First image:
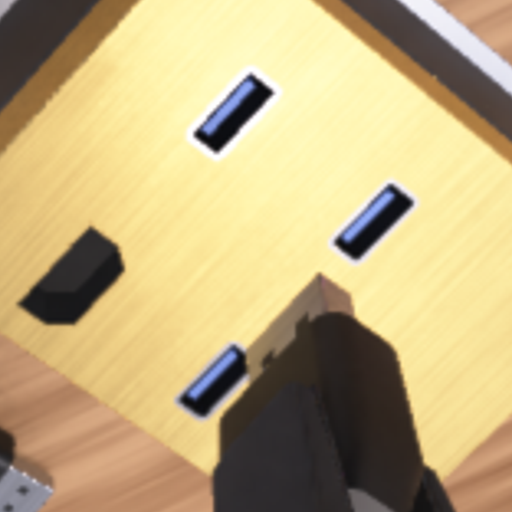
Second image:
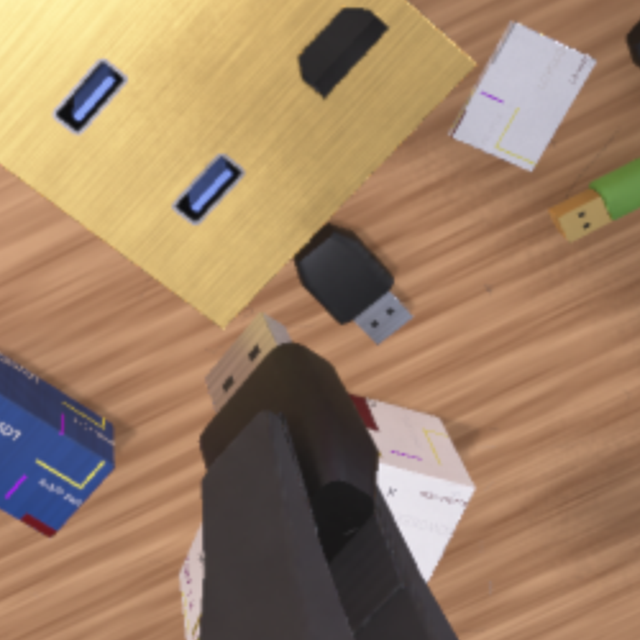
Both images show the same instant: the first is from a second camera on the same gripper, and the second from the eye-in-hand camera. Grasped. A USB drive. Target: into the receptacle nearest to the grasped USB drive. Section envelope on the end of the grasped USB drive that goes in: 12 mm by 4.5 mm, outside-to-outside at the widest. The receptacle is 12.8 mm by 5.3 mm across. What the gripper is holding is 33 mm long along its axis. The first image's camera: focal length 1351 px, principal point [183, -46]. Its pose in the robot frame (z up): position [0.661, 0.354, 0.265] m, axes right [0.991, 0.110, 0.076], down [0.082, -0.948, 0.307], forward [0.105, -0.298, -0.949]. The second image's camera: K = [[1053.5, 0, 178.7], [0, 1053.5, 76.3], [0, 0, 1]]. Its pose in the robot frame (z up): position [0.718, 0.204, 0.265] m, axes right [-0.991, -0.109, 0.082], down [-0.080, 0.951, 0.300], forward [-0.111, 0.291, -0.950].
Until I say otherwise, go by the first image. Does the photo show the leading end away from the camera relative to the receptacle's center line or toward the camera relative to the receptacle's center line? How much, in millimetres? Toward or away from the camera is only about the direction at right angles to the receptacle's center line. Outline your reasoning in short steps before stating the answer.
The first image: leading end at [298, 322], receptacle at [233, 113]
The second image: leading end at [244, 351], receptacle at [208, 189]
Let g be the gap along the axis, d the offset away from the first image's camera, and s the offset to the right in the first image
s ≈ 1.0 mm
In the first image it looks 22.4 mm out along the axis: 0.43 g + 0.9 d - 0.01 s = 22.4
In the second image it looks 21.8 mm out along the axis: 0.41 g - 0.91 d = 21.8
Solving: g = 52.6 mm, d = -0.2 mm
So: toward, 0.2 mm
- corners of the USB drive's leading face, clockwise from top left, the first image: [319, 269], [352, 294], [278, 372], [244, 349]
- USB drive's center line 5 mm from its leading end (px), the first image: [301, 349]
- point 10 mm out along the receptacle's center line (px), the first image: [241, 145]
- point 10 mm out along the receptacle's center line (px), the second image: [214, 213]
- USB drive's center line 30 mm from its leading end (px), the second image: [308, 510]
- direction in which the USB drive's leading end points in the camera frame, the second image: [-0.17, -0.31, 0.94]
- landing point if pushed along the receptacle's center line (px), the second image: [203, 191]
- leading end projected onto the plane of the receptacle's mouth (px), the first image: [239, 110]
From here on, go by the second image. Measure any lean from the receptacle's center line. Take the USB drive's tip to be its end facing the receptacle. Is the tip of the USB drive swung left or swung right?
It's swung left.
